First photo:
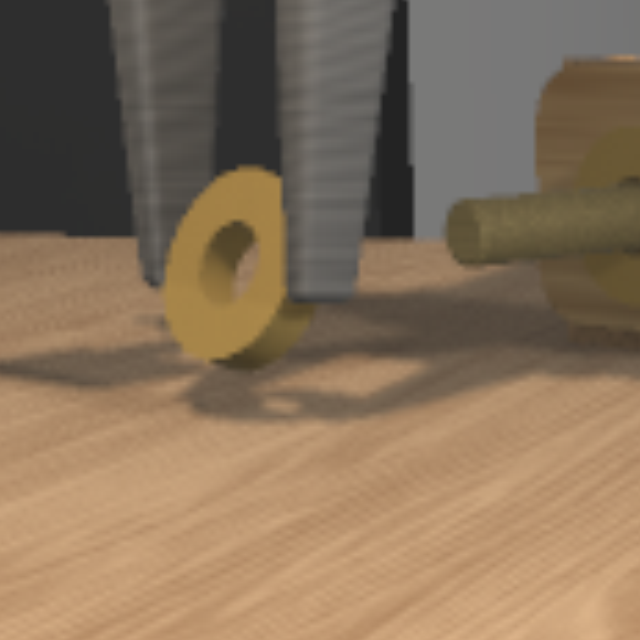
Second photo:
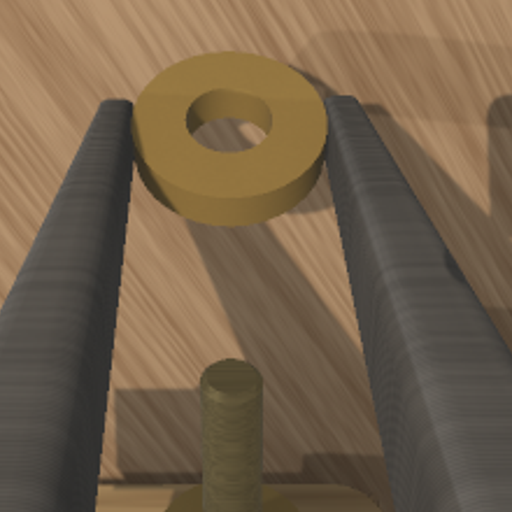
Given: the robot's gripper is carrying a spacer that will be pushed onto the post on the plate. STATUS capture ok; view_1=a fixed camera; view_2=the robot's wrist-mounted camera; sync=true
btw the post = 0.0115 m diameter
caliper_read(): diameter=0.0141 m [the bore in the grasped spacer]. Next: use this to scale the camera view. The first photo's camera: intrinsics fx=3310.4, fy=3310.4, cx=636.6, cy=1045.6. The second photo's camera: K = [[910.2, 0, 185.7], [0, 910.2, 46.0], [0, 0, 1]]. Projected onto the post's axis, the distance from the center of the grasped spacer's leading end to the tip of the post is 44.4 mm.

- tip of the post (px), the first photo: (462, 234)
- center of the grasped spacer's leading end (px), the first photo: (263, 277)
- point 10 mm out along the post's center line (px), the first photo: (419, 238)
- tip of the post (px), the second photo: (231, 375)
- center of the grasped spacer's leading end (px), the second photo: (228, 149)
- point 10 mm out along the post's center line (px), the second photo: (231, 331)
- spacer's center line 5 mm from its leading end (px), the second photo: (228, 129)
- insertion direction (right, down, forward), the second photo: [0.02, 0.93, 0.37]
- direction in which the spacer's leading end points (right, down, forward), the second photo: [0.03, 0.73, 0.69]
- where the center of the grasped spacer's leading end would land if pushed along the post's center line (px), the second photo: (230, 361)
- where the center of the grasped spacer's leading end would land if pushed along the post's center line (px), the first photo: (463, 256)

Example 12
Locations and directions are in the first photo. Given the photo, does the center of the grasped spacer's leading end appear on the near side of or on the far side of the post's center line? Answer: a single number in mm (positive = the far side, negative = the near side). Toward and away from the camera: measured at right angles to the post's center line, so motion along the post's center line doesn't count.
0.4
